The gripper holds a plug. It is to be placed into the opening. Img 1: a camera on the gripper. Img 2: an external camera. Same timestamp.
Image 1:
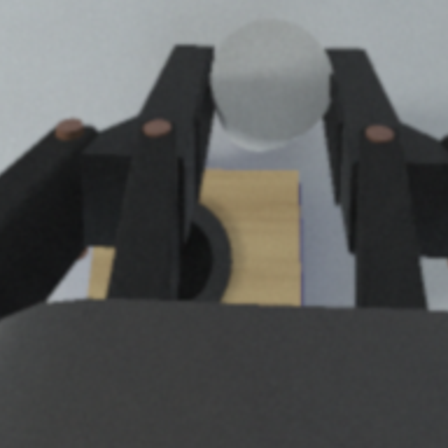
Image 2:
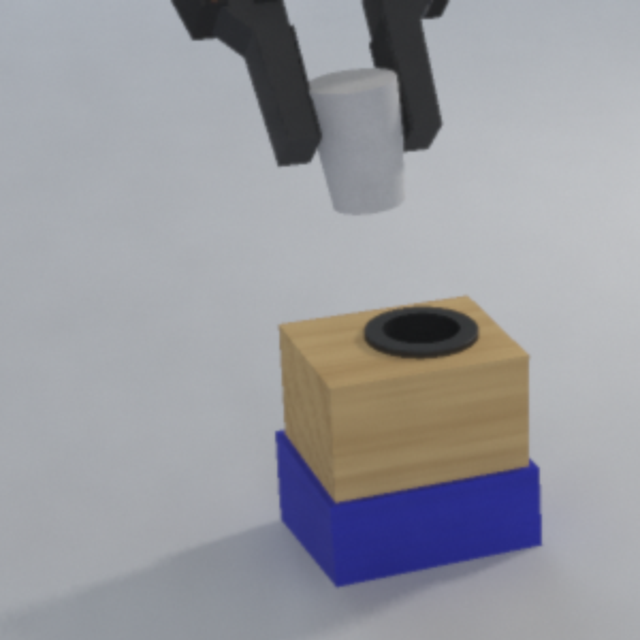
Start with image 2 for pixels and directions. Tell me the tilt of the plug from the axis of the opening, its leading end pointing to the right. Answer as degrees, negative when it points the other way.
6.4
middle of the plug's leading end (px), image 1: [258, 109]
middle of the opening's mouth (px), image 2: [421, 328]
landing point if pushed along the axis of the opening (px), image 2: [375, 380]
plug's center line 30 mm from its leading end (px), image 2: [353, 101]
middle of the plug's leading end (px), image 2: [369, 203]
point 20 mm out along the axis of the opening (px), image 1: [164, 255]
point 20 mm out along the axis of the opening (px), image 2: [420, 269]
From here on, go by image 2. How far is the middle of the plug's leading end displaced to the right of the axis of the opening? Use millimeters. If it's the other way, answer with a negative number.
-15
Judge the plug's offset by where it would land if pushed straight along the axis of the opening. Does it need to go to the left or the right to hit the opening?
right
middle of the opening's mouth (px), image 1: [173, 260]
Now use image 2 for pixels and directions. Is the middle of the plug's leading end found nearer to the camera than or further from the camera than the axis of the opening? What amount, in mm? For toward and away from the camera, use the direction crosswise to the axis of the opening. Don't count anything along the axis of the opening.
nearer, 39 mm
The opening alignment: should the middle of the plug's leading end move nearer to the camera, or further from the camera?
further
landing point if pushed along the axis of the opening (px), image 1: [260, 153]
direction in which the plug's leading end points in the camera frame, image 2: [0.09, 0.89, 0.45]
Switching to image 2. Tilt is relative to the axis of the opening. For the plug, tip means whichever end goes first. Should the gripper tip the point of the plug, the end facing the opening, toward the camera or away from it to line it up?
Away from it
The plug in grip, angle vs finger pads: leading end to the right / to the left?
right
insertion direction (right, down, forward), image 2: [-0.03, 0.88, 0.47]
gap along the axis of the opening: 56 mm
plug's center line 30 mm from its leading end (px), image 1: [269, 83]
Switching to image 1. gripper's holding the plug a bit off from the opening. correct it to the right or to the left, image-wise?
to the left
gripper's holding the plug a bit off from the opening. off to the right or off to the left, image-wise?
to the right
